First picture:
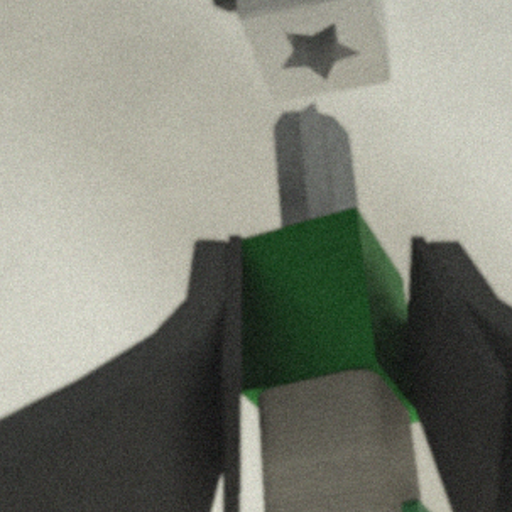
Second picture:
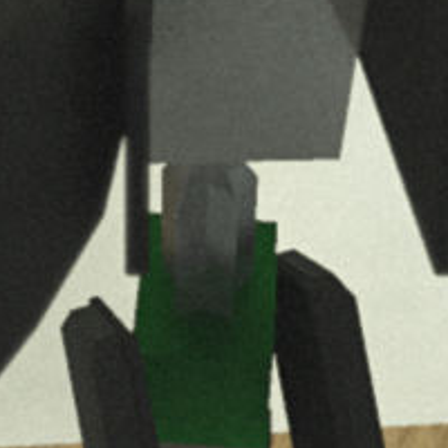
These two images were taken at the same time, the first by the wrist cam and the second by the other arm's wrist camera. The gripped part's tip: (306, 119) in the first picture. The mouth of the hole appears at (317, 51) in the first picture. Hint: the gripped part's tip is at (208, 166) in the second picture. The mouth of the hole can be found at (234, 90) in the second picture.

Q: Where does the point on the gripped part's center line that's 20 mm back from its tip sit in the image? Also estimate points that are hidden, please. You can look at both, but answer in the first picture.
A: (322, 282)
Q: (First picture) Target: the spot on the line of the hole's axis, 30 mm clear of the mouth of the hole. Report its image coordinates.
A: (328, 283)
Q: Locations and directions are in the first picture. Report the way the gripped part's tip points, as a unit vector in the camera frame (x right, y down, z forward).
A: [-0.05, -0.84, 0.54]
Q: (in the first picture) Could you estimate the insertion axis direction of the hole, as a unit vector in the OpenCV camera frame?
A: [0.00, -0.83, 0.56]
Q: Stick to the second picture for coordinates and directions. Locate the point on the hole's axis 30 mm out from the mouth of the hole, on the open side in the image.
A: (214, 313)
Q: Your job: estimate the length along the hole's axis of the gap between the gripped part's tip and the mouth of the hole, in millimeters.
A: 9.3
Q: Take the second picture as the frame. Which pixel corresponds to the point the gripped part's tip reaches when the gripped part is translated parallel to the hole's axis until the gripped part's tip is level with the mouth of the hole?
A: (214, 90)
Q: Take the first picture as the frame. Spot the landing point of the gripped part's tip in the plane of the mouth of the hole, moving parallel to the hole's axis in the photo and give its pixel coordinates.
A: (303, 54)
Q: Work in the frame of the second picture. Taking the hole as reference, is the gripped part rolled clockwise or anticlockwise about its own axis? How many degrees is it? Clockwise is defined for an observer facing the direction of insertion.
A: 8° anticlockwise
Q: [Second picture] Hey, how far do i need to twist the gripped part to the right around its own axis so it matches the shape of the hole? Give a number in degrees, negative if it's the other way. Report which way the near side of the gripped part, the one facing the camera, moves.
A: 8
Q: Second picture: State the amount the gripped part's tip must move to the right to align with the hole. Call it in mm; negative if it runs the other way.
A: 1.5
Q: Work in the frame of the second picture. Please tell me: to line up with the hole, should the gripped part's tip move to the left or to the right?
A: right
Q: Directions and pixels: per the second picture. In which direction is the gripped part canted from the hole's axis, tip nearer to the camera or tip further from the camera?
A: nearer
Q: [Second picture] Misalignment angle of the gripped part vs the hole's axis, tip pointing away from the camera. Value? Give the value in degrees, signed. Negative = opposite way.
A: -3
